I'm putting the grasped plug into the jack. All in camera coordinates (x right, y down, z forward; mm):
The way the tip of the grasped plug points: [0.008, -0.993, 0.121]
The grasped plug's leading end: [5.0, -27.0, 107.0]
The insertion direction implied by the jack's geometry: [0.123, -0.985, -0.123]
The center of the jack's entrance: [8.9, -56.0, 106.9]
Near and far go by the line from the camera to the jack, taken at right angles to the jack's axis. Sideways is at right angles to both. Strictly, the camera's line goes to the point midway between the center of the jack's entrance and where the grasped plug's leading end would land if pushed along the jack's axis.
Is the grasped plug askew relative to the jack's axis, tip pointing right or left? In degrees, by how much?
Left, 7°
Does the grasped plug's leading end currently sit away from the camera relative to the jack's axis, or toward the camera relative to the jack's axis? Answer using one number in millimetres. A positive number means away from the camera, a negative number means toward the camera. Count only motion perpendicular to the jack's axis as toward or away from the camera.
-3
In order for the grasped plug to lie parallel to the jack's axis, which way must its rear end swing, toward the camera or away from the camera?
Away
